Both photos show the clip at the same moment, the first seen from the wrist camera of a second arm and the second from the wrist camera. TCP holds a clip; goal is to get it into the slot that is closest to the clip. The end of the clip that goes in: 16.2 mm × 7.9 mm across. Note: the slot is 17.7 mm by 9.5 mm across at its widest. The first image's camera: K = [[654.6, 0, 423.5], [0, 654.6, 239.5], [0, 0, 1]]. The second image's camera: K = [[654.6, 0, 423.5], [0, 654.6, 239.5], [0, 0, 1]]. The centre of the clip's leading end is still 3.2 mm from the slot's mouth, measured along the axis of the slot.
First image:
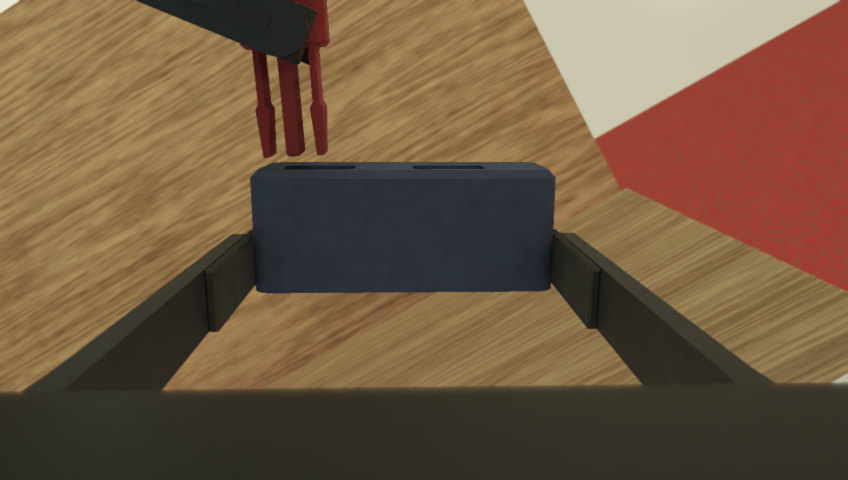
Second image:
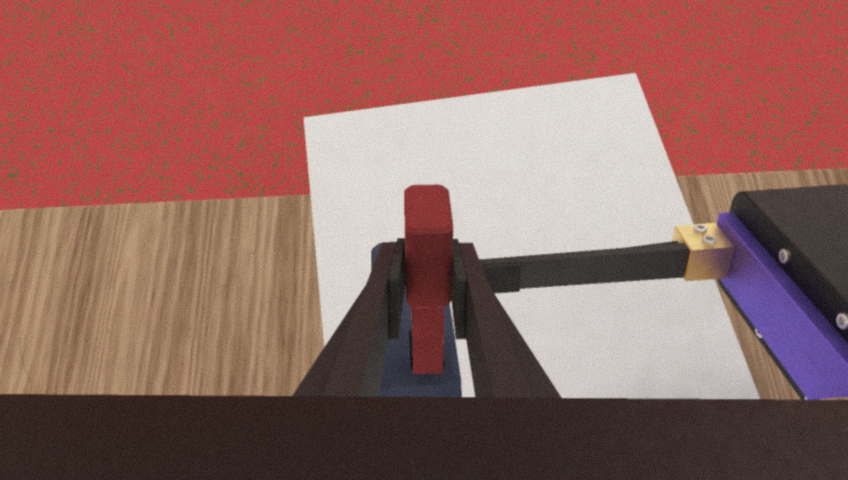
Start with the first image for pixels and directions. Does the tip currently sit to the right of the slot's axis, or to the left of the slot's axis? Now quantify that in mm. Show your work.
Tip at (296, 154), slot at (319, 167)
Gap along the axis ≈ 3.2 mm
Pushed straight in, it lands at (296, 167)
Its miss has a component of 22.6 px left
Scale that way ≈ 4.1 px/mm
Offset = 22.6 / 4.1 = 5.5 mm
Final answer: 5.5 mm left
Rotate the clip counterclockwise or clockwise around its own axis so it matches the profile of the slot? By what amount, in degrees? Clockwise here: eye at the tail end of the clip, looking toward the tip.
1 degree counterclockwise
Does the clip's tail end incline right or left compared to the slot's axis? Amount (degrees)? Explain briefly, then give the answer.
Tip at (296, 154)
20 mm back along its center line: (288, 70)
If it were straight, that would be at (293, 70)
The difference has a component of 4.7 px left
At about 4.26 px/mm, that's 4.7 / 4.26 = 1.1 mm
Its tail end leans asin(1.1 / 20) = 3° that way, so its tip points right
Final answer: 3 degrees left
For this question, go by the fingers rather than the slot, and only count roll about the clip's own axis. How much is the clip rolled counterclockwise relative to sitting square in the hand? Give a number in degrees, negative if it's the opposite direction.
+3
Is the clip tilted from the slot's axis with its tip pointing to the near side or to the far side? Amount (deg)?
2 degrees to the far side
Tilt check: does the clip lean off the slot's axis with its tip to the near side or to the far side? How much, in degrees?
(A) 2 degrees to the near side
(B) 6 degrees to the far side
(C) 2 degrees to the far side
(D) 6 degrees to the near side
C
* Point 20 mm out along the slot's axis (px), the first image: (316, 84)
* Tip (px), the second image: (426, 353)
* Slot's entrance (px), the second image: (426, 348)
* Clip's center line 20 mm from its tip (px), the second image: (427, 298)
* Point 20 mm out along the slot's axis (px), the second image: (422, 293)
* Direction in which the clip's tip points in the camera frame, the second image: [0.00, 0.81, 0.59]
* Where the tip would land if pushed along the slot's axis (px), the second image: (427, 362)
